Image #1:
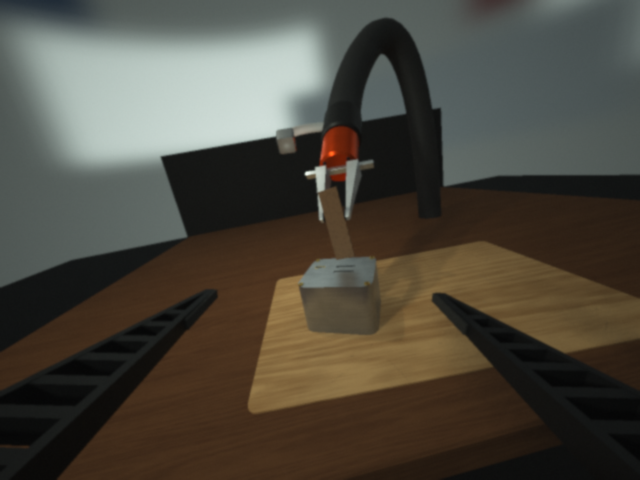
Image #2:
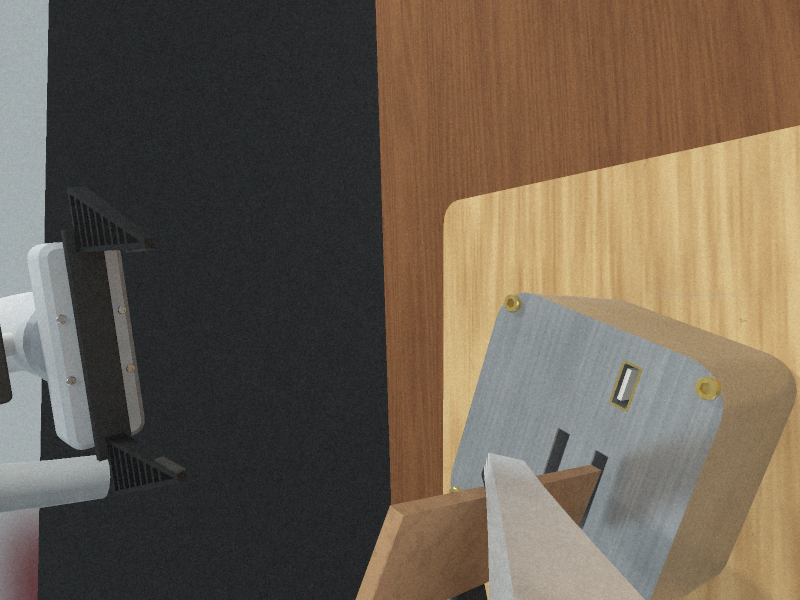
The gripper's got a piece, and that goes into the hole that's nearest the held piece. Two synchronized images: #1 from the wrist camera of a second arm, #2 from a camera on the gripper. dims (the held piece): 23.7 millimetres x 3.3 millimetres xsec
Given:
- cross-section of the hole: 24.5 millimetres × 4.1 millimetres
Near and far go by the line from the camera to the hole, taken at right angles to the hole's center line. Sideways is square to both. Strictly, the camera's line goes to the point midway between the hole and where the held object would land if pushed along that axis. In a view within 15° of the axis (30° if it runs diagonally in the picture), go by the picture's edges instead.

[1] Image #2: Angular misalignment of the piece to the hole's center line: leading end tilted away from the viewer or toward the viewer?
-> away

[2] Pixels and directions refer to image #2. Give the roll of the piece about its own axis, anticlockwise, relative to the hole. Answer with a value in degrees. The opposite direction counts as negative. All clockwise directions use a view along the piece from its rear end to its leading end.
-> 0

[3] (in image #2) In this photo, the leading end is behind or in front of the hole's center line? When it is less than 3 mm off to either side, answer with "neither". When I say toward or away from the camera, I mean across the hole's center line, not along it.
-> neither

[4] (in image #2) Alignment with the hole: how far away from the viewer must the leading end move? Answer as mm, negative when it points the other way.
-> 2.2
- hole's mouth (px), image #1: (345, 266)
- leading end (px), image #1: (345, 258)
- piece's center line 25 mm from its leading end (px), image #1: (340, 239)
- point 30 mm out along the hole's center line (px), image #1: (342, 243)
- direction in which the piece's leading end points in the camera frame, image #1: [0.27, 0.96, 0.10]
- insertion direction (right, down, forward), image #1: [0.18, 0.95, 0.26]
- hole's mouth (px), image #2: (588, 490)
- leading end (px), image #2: (581, 505)
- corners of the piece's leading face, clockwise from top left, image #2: (591, 464), (601, 470), (571, 545), (561, 538)
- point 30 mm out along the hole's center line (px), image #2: (527, 510)
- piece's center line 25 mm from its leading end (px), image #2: (541, 518)
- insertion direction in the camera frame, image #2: [0.75, 0.03, 0.66]
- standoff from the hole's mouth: 9.3 mm
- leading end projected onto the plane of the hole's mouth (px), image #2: (598, 499)
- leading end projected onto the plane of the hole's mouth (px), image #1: (346, 264)

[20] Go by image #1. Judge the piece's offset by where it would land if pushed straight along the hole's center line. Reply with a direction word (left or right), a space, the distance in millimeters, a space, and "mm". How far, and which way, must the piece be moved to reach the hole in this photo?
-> left 1.4 mm

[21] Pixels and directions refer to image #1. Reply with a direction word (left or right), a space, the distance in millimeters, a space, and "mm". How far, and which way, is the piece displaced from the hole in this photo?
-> right 1.4 mm
